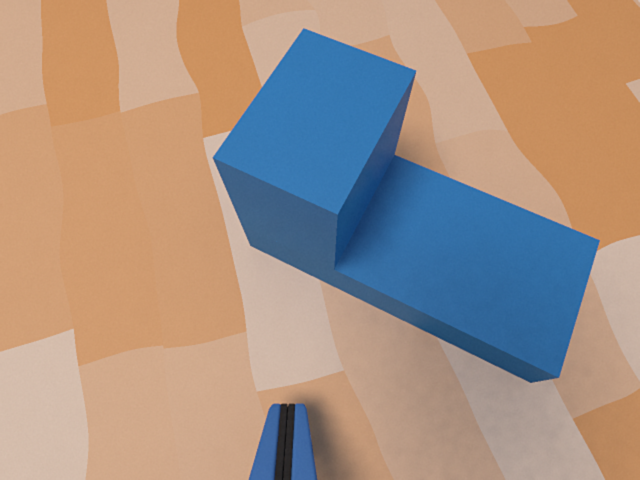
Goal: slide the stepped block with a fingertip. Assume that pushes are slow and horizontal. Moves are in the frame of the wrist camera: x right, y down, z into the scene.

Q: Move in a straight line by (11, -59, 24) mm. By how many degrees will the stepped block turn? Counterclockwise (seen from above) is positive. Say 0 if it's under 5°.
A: -23

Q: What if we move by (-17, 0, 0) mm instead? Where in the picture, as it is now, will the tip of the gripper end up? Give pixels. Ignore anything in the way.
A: (225, 407)
